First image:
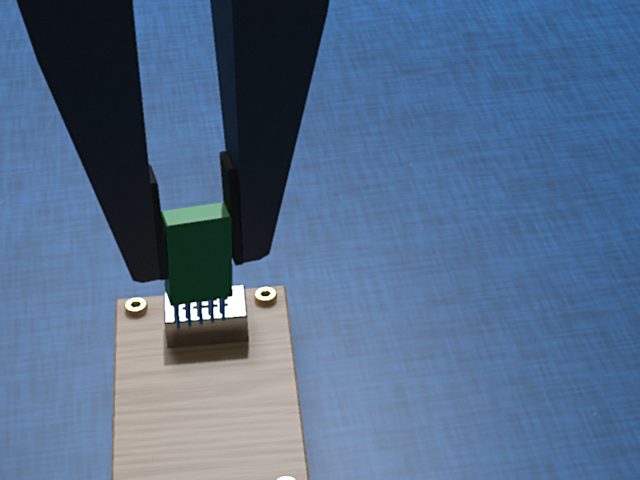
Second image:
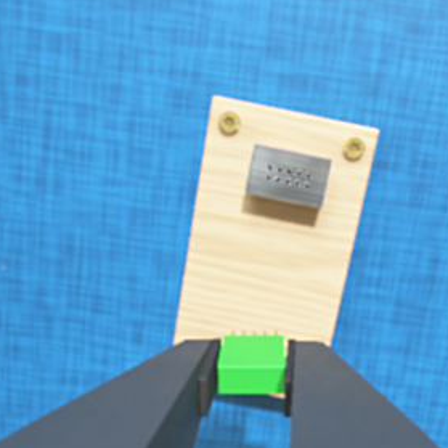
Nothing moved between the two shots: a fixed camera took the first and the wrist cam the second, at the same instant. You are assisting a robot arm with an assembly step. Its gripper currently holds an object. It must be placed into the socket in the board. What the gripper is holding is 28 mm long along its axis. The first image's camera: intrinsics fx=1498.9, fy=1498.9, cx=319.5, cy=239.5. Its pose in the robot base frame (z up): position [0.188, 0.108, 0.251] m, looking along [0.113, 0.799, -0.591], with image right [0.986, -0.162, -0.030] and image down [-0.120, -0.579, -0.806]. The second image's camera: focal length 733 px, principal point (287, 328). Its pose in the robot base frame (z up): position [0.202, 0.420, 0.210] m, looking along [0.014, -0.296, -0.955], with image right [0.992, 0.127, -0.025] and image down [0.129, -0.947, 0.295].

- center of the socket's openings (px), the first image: (205, 303)
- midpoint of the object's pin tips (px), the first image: (199, 319)
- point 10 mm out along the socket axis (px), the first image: (201, 271)
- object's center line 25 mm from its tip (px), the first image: (196, 226)
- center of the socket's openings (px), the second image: (288, 176)
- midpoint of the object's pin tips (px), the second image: (254, 337)
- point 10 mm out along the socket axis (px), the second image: (287, 180)
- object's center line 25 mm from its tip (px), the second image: (252, 374)
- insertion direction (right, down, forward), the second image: [0.02, -0.30, 0.96]
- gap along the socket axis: 24.3 mm
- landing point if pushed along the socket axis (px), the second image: (260, 310)
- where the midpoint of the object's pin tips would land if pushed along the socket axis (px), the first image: (208, 402)
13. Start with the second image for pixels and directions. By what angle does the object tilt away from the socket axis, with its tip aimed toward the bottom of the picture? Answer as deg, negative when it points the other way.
0.0
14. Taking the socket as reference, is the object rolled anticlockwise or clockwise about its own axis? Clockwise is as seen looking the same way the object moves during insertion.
anticlockwise
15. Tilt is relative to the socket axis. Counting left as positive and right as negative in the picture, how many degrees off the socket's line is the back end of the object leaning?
-2.9°
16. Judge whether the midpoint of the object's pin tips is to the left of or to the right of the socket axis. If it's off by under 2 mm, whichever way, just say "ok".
left
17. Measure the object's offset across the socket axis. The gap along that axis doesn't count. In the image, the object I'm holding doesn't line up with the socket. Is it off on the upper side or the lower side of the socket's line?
lower
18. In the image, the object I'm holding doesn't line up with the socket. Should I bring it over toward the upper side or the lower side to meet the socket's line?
upper
